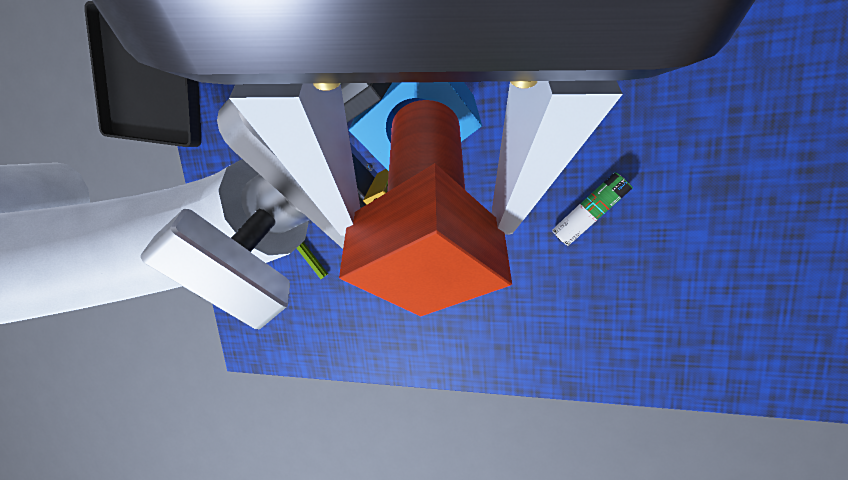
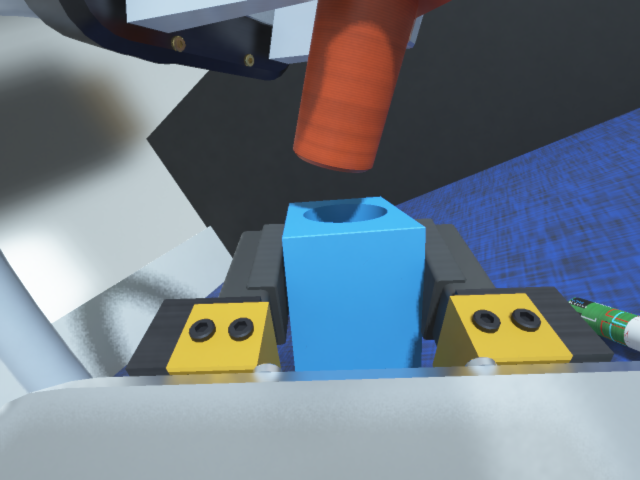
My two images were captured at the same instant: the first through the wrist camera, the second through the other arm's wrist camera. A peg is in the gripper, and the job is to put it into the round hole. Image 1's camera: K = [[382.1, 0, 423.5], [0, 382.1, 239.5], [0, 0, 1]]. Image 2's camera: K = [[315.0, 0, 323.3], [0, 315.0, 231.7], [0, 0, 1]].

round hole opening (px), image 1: (416, 129)
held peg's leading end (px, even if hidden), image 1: (425, 127)
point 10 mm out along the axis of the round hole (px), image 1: (415, 137)
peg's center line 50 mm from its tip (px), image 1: (426, 223)
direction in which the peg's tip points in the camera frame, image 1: [0.00, -0.82, 0.57]
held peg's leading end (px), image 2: (332, 160)
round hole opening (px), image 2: (345, 212)
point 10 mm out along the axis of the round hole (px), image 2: (343, 182)
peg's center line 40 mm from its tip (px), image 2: (362, 27)
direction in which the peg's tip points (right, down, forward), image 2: [-0.21, 0.88, 0.43]
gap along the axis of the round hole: 1.67 cm
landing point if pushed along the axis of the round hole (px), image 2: (334, 207)
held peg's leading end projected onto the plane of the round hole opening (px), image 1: (426, 113)

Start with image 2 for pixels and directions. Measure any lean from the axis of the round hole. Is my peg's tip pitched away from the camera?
Yes.

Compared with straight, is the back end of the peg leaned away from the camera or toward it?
Toward the camera

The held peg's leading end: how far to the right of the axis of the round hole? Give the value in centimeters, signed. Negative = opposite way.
-0.35

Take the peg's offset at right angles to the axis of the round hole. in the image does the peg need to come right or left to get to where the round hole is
right

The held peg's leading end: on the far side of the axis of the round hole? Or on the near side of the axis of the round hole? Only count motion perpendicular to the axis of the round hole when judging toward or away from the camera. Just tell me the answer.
far side

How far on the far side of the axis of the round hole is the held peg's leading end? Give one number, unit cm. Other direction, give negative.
0.79

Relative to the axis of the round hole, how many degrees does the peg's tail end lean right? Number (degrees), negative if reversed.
16

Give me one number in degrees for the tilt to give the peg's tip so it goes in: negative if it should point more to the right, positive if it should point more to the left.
-16°

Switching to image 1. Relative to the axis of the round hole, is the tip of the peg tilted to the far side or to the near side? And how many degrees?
near side, 18°

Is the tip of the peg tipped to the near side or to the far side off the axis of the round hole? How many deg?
near side, 18°
